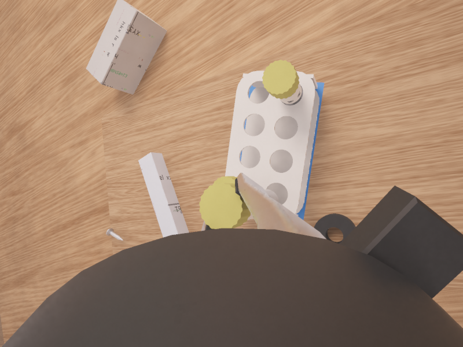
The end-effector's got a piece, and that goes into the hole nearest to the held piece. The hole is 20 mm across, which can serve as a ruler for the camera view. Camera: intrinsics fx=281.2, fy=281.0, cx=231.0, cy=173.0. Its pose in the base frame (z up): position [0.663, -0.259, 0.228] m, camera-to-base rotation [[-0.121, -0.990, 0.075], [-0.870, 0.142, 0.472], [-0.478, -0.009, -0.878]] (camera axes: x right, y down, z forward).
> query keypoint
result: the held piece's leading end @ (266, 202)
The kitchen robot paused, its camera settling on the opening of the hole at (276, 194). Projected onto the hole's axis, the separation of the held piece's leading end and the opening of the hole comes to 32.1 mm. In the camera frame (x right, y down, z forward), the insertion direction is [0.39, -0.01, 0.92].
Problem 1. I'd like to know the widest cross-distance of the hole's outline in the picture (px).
23
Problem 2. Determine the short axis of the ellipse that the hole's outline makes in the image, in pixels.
23
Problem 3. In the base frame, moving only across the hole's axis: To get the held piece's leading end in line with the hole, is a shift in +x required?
Yes
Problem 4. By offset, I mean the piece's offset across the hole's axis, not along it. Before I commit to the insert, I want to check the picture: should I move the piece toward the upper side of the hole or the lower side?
Move it toward the upper side in the picture.
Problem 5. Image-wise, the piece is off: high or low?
Low
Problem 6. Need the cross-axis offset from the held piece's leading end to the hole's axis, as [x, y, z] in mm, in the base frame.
[3.4, -0.1, 0.1]
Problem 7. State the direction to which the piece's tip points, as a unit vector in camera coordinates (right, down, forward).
[0.40, 0.06, 0.91]
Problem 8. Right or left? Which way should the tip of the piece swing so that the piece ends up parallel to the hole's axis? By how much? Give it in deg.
1.2 deg left
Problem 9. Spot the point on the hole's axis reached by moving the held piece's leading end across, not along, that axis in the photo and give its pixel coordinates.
(266, 197)
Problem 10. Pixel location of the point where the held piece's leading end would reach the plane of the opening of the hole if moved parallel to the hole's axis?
(276, 198)
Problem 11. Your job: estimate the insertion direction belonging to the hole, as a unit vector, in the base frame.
[0.03, 0.10, -0.99]
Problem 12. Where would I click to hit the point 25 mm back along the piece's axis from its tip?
(255, 203)
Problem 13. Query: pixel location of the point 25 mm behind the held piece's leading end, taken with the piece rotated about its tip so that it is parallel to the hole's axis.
(256, 205)
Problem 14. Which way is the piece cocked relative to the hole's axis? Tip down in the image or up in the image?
Down
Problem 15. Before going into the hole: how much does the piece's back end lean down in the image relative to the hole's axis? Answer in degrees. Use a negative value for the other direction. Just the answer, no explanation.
-4.1
